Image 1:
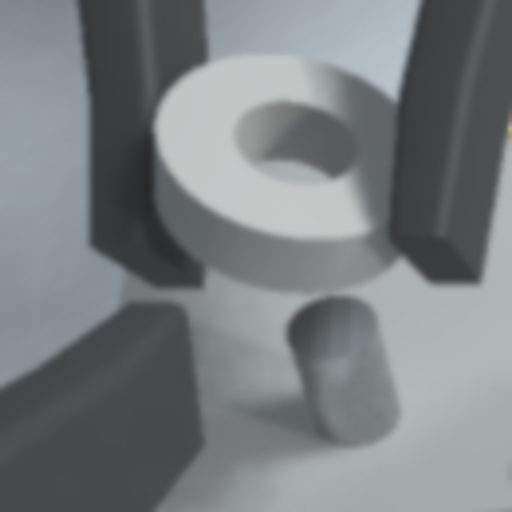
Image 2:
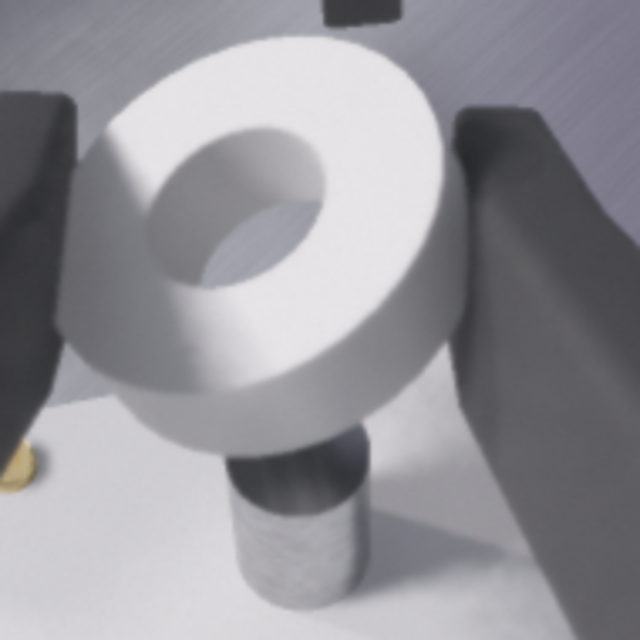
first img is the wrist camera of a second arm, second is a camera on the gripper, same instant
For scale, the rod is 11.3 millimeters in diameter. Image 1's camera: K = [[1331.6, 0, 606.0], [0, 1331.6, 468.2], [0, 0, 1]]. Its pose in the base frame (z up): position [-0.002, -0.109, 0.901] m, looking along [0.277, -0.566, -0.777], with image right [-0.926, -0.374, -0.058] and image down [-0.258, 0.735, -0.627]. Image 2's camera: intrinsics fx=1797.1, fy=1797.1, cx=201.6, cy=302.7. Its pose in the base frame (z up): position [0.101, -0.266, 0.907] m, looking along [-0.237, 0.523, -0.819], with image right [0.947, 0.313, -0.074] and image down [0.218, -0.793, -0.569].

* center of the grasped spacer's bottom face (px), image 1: (288, 201)
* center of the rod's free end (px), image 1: (331, 327)
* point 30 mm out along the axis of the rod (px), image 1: (268, 122)
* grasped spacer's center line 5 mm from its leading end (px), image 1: (293, 166)
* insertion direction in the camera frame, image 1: [0.06, 0.63, 0.78]
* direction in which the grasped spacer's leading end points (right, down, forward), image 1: [-0.29, 0.57, 0.77]
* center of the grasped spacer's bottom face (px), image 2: (283, 276)
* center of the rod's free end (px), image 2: (297, 452)
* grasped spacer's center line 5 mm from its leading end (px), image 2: (255, 235)
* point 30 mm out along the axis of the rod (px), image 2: (282, 211)
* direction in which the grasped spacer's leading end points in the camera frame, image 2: [0.41, 0.53, 0.74]
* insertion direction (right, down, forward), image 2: [0.07, 0.57, 0.82]
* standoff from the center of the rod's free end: 20.9 mm
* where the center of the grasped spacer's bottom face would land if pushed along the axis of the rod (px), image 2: (293, 434)
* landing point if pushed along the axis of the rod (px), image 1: (330, 336)

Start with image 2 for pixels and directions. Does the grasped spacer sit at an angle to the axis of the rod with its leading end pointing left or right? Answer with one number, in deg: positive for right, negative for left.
20.0

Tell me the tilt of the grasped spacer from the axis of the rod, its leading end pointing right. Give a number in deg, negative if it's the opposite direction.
20.0

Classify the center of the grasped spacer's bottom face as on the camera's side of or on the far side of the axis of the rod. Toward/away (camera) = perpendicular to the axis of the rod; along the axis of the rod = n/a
far side

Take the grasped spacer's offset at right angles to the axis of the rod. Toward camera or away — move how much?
1.5 mm toward the camera.
